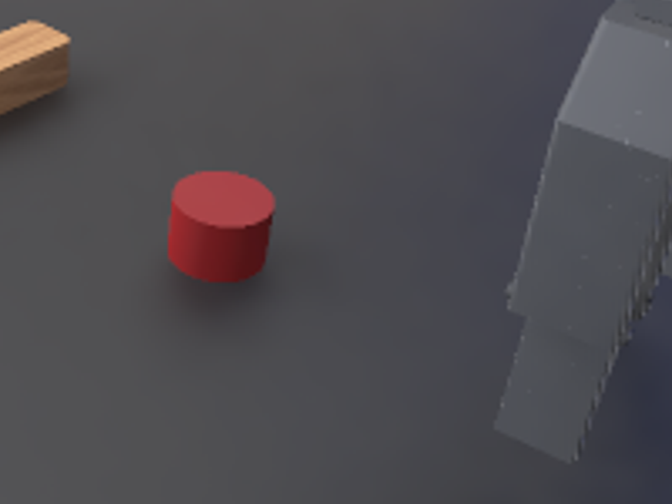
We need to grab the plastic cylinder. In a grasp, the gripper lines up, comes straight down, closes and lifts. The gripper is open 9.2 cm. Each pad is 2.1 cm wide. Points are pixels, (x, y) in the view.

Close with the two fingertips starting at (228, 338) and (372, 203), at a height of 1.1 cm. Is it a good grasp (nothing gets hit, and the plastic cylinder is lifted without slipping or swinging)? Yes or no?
No
